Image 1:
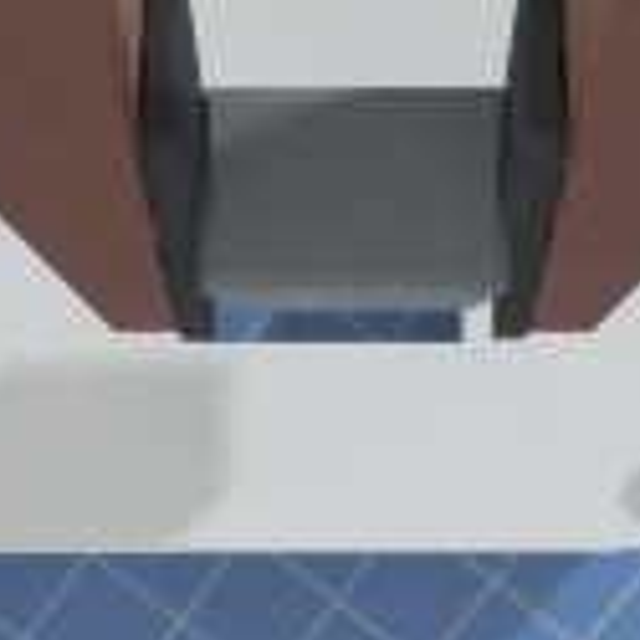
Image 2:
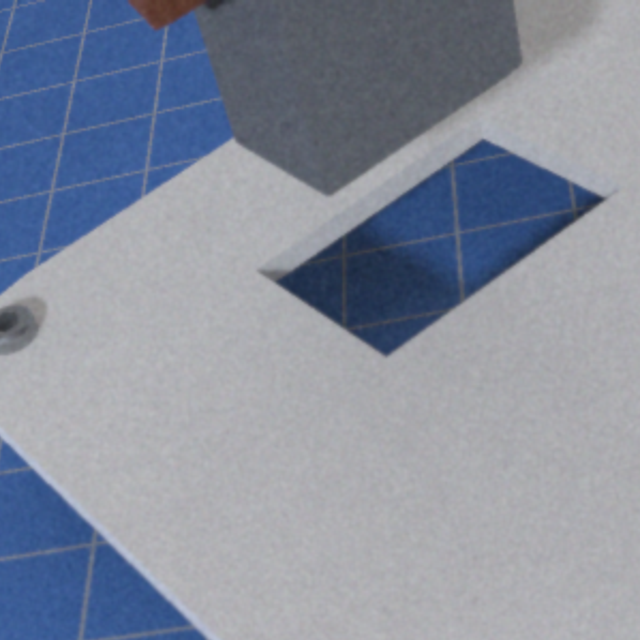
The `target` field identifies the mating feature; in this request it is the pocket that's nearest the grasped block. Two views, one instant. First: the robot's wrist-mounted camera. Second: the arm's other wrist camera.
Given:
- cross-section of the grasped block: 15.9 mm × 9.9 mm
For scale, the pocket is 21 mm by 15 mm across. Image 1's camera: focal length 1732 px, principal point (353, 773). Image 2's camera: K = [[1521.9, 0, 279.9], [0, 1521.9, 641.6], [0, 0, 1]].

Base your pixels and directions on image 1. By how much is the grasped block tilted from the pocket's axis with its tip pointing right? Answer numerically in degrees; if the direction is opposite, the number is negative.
0
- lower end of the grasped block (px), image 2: (379, 113)
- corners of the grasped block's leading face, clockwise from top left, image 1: (241, 167), (459, 167), (457, 299), (243, 299)
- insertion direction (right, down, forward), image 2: [0.26, 0.61, 0.75]
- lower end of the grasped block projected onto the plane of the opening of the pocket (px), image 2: (410, 241)
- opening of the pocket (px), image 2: (436, 229)
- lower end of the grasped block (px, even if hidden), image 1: (350, 234)
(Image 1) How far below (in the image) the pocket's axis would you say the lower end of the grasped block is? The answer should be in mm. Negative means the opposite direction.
0
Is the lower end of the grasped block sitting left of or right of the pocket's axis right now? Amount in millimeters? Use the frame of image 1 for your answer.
right, 2 mm
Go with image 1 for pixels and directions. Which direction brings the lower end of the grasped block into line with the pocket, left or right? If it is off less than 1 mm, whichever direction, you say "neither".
left
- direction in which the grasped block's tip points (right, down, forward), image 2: [0.25, 0.61, 0.75]
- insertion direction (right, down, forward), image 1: [-0.01, -0.23, 0.97]
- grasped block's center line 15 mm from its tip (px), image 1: (352, 213)
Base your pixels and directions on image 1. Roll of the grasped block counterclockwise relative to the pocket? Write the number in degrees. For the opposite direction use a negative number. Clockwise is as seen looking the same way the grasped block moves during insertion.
0
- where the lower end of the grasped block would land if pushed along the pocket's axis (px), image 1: (349, 244)
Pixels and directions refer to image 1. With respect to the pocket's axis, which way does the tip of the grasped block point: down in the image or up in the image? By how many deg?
down, 1°
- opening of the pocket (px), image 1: (322, 236)
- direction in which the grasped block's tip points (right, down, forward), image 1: [-0.01, -0.22, 0.97]
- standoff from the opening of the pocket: 10 mm
